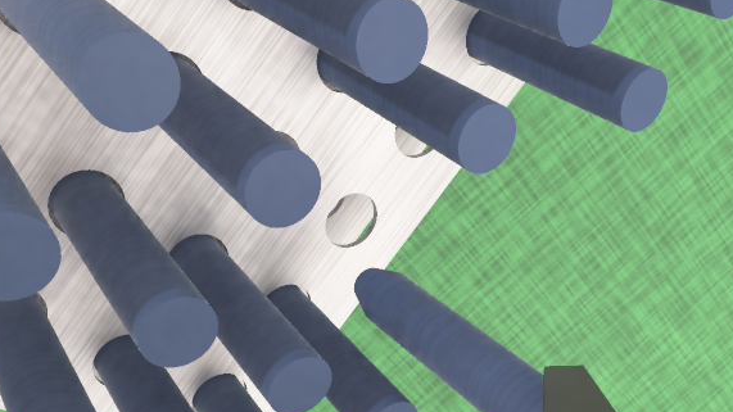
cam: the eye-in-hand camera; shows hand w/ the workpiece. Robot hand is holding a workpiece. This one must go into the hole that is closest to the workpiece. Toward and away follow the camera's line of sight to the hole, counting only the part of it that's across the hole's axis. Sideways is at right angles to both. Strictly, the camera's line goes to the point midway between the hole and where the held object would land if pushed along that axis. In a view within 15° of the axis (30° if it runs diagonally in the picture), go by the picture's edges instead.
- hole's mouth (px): [351, 220]
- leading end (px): [369, 284]
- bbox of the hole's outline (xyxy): [325, 193, 377, 247]
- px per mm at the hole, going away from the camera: 2.8
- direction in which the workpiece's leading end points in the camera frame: [-0.57, -0.44, 0.69]
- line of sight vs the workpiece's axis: 40°
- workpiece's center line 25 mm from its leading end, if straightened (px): [421, 331]
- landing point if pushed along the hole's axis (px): [331, 250]
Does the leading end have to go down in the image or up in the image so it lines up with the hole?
up
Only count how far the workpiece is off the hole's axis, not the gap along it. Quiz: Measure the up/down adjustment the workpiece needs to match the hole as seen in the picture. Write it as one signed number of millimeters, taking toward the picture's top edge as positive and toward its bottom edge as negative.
+10 mm
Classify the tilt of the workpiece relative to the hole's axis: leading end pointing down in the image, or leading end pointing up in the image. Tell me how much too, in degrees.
3° down
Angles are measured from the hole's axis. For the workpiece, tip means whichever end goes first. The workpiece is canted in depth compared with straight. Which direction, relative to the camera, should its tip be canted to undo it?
Toward the camera
